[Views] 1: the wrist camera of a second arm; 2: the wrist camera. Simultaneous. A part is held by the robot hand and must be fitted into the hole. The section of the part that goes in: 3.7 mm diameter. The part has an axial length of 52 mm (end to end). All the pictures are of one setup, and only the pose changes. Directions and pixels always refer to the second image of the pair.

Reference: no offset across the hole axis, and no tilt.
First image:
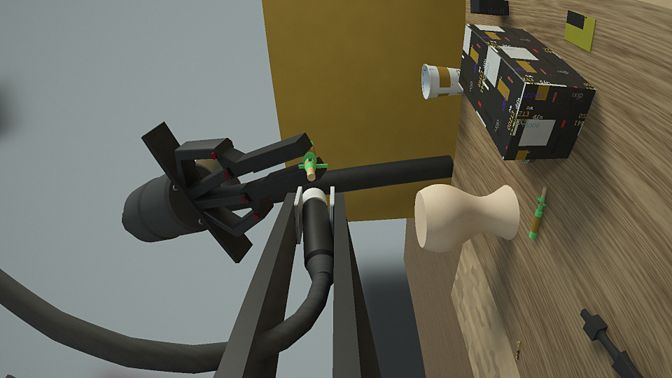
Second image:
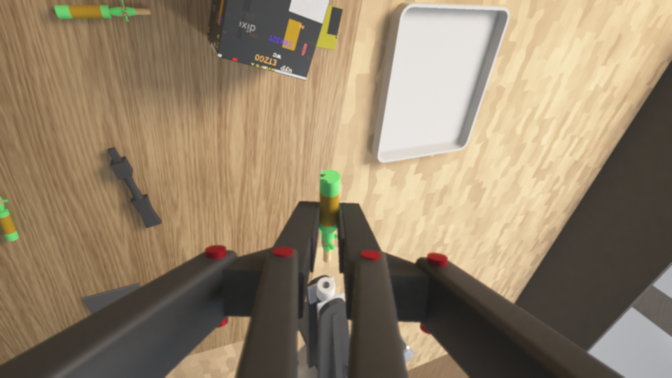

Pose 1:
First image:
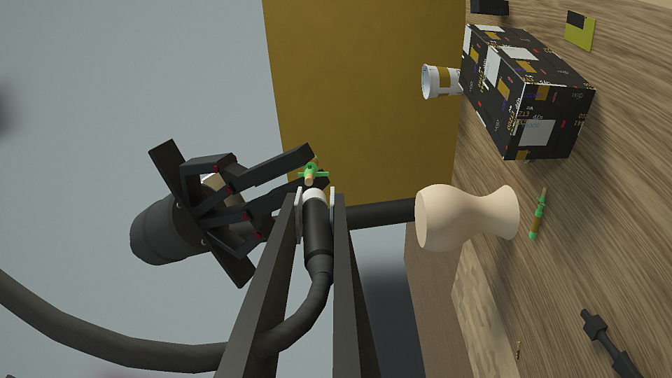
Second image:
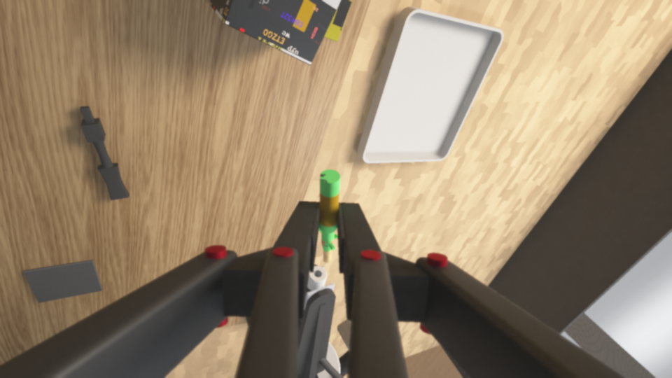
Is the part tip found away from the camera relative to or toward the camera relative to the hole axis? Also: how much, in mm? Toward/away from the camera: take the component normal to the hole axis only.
0.2 mm toward

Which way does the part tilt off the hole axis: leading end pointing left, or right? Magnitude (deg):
8.8 degrees right
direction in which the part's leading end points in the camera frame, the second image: [-0.04, 0.72, 0.69]

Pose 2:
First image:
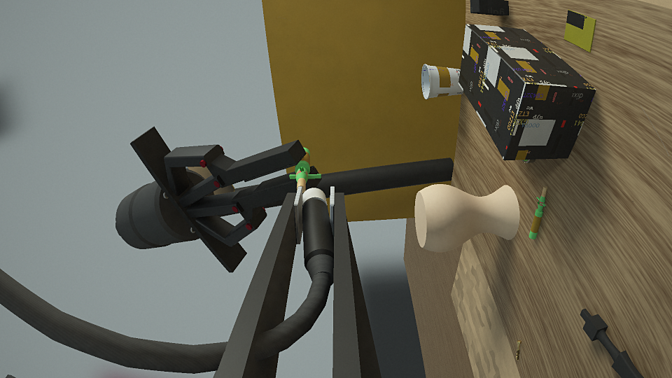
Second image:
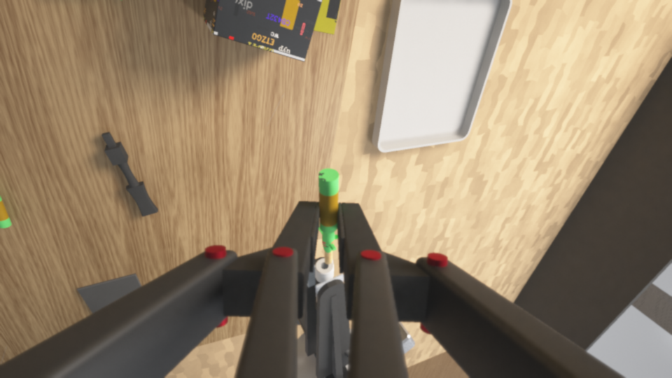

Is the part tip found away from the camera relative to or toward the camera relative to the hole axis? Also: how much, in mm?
4.6 mm toward

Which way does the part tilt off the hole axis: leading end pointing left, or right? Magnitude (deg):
1.4 degrees right
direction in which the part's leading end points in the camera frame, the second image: [-0.02, 0.74, 0.67]

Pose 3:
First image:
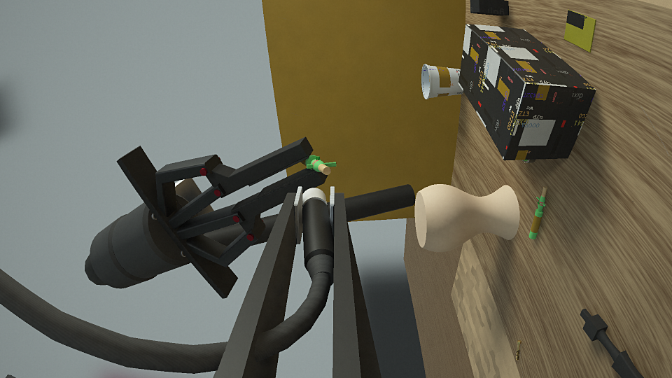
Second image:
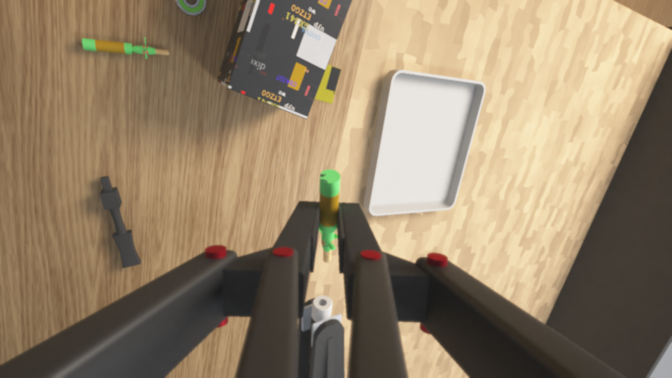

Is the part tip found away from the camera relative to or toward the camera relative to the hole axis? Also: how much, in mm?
8.0 mm away

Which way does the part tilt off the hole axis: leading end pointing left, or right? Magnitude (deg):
2.3 degrees right
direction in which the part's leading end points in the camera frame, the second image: [-0.04, 0.72, 0.69]

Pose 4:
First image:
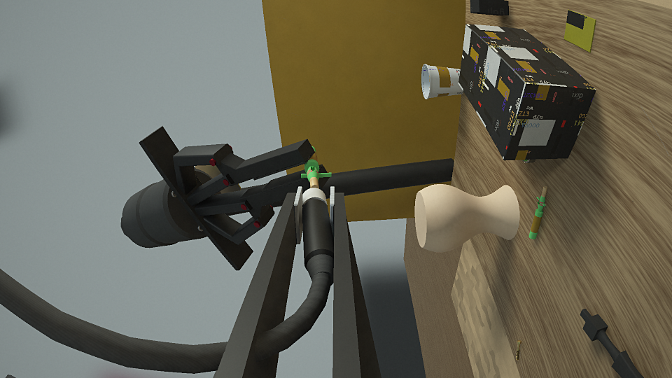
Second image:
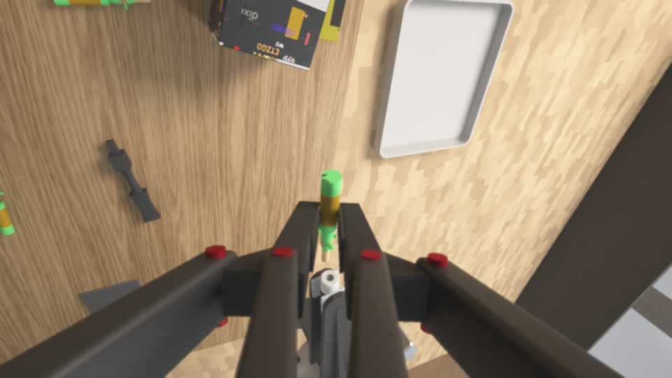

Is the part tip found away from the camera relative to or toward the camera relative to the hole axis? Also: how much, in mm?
0.2 mm toward

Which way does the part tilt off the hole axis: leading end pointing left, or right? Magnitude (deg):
1.3 degrees left
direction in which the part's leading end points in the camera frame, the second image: [-0.07, 0.72, 0.69]

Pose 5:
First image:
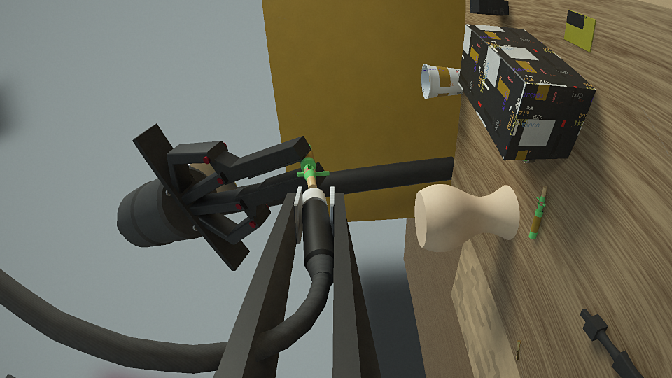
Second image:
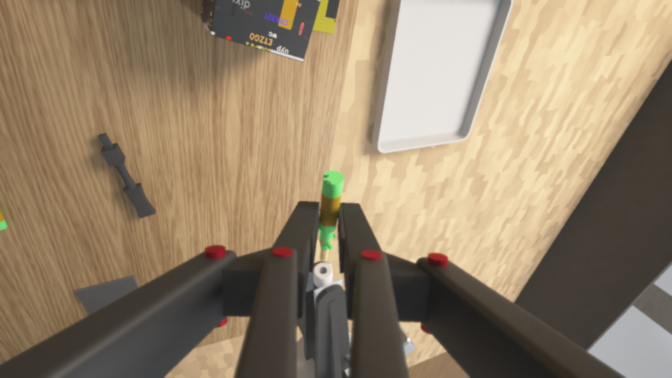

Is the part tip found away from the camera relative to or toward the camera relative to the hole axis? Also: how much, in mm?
0.1 mm away

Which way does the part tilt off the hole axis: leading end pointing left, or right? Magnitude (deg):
3.1 degrees left
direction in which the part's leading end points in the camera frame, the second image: [-0.09, 0.71, 0.70]
